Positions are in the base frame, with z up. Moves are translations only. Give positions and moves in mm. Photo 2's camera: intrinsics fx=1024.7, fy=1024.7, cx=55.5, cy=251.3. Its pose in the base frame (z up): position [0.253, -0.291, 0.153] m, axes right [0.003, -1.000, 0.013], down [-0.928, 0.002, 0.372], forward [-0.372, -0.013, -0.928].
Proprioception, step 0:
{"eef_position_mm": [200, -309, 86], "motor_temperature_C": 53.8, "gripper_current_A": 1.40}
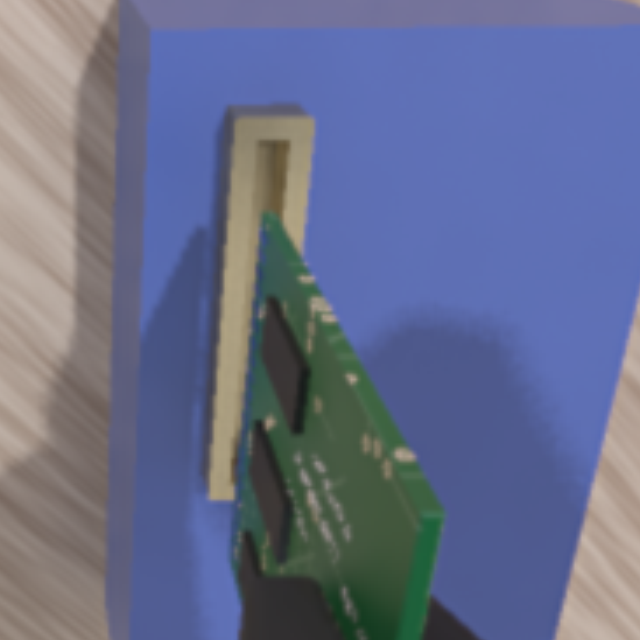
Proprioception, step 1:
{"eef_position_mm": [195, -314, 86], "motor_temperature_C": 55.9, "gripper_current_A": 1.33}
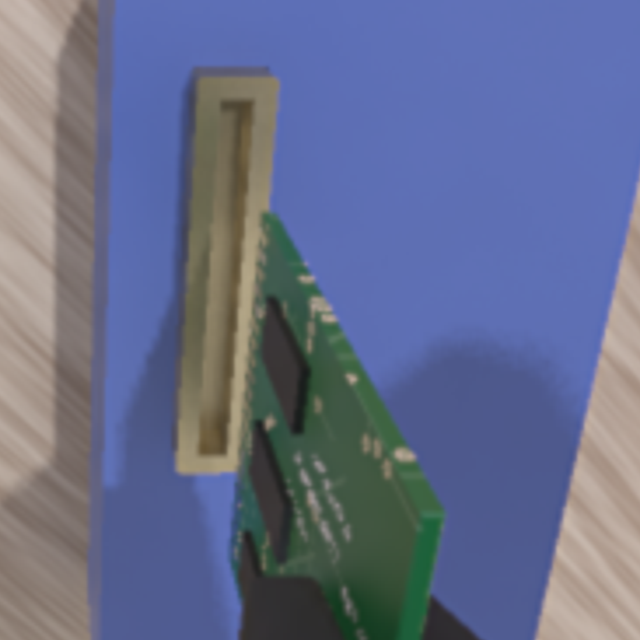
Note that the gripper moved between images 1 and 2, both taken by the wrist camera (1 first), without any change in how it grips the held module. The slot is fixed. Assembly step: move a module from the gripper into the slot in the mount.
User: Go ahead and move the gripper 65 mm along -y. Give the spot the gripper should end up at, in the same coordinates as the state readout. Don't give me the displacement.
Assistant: [195, -379, 86]

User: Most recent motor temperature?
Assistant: 55.9 C
